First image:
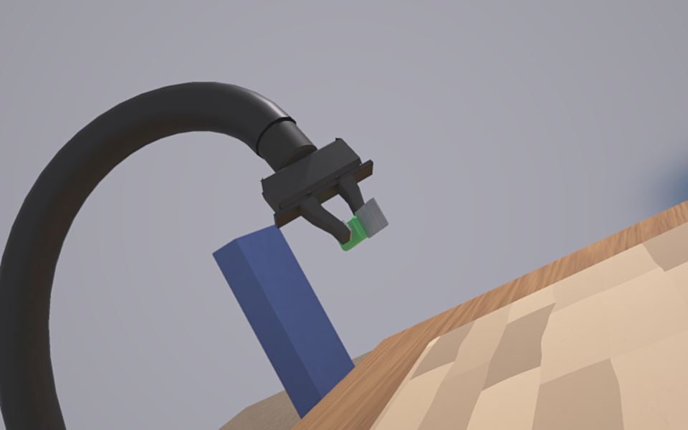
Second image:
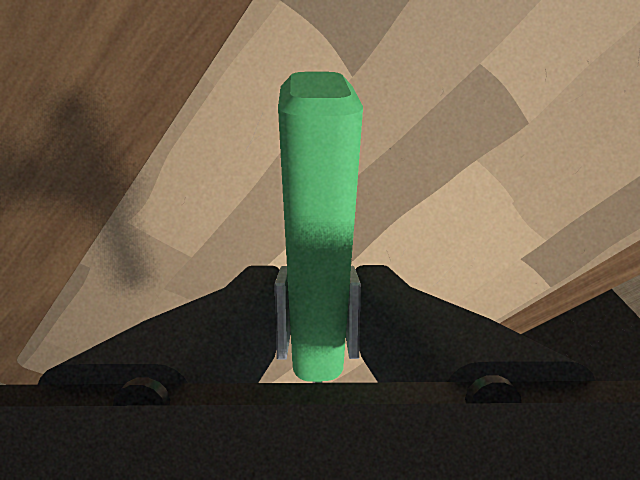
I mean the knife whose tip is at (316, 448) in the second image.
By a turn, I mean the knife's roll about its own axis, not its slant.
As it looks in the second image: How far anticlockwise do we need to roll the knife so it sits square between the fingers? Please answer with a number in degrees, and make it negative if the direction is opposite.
-3
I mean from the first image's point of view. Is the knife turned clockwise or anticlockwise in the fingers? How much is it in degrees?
clockwise, 3°
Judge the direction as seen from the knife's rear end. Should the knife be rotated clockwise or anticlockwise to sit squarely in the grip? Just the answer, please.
clockwise
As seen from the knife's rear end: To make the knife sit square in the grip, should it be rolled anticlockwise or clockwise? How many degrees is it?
clockwise, 3°
